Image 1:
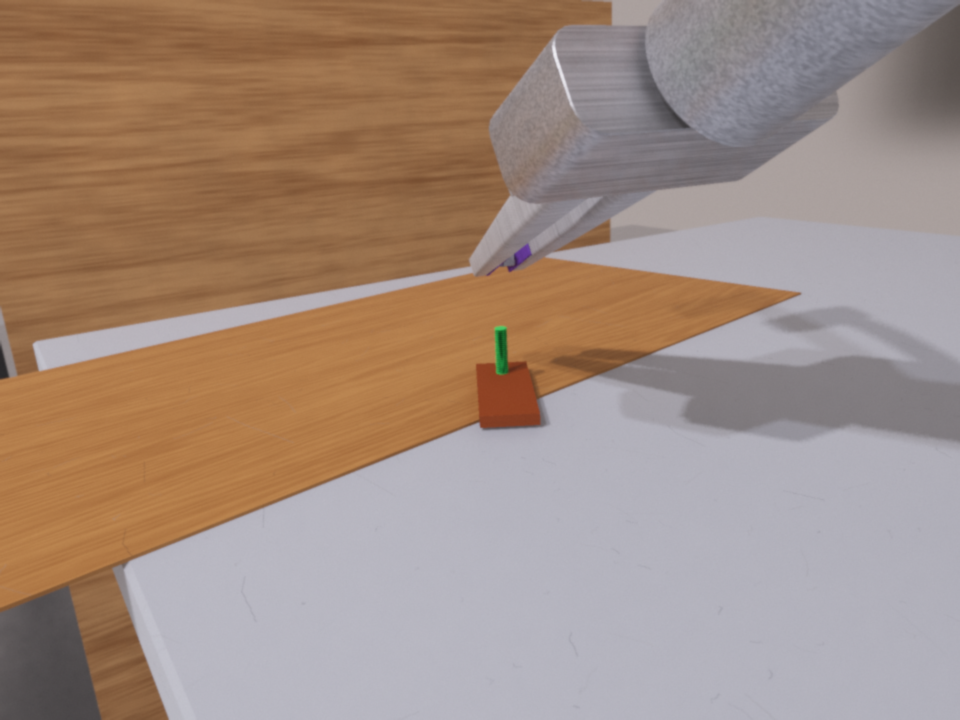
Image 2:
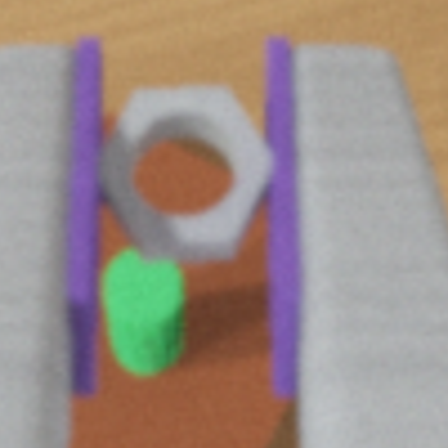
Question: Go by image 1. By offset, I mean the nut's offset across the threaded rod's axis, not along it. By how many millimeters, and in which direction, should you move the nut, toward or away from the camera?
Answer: 2 mm toward the camera

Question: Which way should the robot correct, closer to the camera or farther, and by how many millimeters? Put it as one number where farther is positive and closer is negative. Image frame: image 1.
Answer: -2 mm

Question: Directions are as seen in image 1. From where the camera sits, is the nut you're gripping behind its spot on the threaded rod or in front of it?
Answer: Behind

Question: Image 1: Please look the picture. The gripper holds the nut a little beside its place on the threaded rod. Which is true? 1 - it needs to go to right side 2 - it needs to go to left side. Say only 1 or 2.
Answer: 2
